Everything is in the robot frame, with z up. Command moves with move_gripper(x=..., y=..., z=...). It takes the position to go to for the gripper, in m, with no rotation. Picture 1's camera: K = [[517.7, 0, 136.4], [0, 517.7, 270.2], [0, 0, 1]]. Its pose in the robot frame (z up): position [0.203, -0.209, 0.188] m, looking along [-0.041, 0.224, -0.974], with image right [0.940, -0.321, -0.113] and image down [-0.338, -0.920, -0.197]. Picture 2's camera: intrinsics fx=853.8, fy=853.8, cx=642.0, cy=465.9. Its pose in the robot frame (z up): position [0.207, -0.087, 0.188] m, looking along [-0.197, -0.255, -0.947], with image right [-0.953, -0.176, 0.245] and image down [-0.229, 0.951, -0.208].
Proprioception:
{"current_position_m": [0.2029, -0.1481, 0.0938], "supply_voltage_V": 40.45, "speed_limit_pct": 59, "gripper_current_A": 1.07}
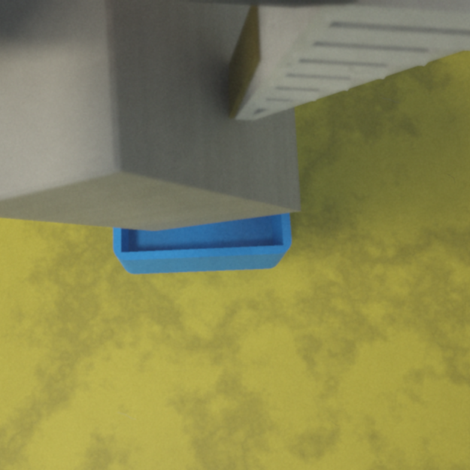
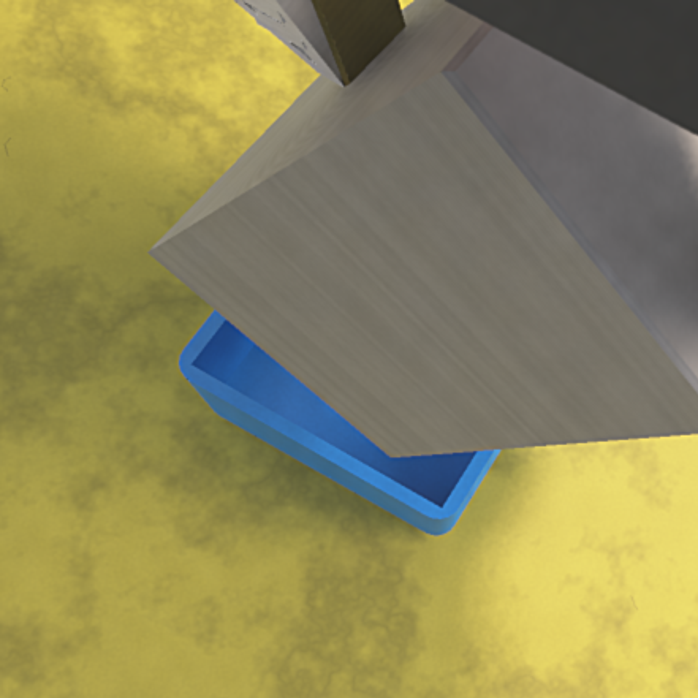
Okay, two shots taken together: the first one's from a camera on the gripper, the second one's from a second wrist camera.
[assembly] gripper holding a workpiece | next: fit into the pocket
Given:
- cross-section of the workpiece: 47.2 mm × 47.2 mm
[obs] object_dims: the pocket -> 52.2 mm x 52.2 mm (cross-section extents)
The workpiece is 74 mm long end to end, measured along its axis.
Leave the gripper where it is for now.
move_gripper(x=0.2029, y=-0.1481, z=0.0938)
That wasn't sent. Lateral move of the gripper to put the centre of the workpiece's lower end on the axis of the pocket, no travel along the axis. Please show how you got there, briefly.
Now at [0.2029, -0.1481, 0.0938]
Move by [-0.0054, 0.0015, 0.0000]
x: 0.2029 - 0.0054 = 0.1975
y: -0.1481 + 0.0015 = -0.1466
z: 0.0938 + 0.0000 = 0.0938
Answer: move_gripper(x=0.1975, y=-0.1466, z=0.0938)
